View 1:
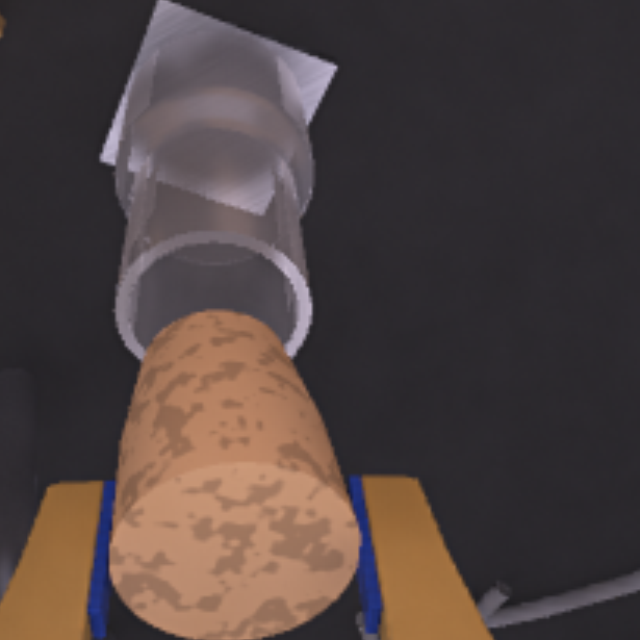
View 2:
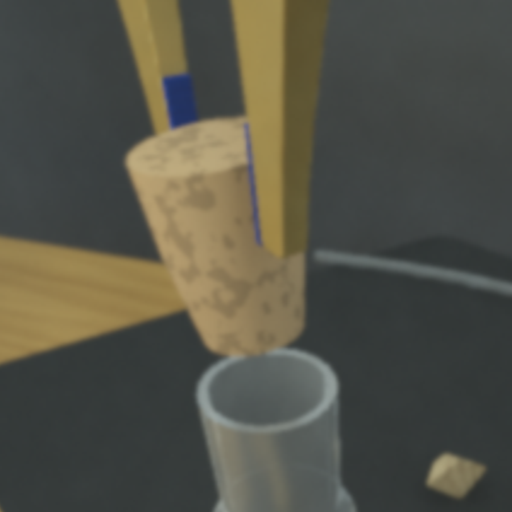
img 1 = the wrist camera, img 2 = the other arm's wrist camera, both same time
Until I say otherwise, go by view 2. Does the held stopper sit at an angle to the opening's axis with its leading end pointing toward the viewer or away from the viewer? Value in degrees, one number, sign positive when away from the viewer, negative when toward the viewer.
-2.1
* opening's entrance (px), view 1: (213, 313)
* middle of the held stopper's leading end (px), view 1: (214, 371)
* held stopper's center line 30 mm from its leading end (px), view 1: (233, 533)
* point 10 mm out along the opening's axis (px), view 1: (212, 355)
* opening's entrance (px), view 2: (267, 387)
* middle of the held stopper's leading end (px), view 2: (254, 327)
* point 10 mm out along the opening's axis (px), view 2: (262, 347)
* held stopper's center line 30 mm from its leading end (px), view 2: (215, 167)
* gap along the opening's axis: 14.9 mm
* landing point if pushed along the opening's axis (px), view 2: (262, 388)
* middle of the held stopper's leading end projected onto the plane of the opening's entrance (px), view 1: (215, 308)

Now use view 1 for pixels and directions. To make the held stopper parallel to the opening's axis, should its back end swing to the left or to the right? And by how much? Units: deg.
left, 4.1 degrees

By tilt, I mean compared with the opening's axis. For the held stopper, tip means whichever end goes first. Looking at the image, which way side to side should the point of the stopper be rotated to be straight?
Right
